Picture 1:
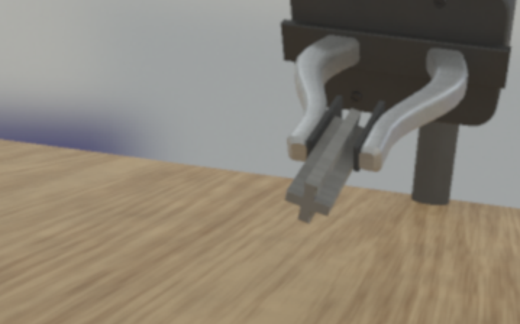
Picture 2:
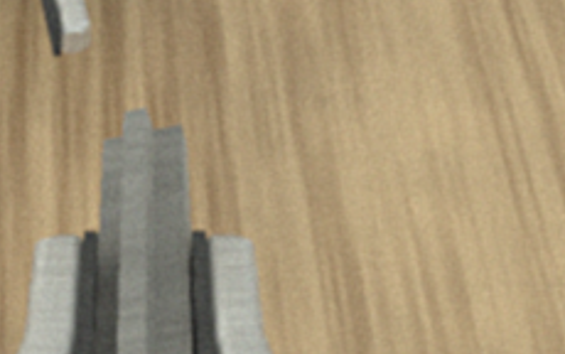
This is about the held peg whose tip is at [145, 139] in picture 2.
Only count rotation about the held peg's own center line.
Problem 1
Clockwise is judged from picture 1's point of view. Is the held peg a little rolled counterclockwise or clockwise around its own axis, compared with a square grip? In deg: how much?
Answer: 14° clockwise
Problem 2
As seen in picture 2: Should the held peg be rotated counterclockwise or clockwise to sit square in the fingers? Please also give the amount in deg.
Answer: 14° clockwise
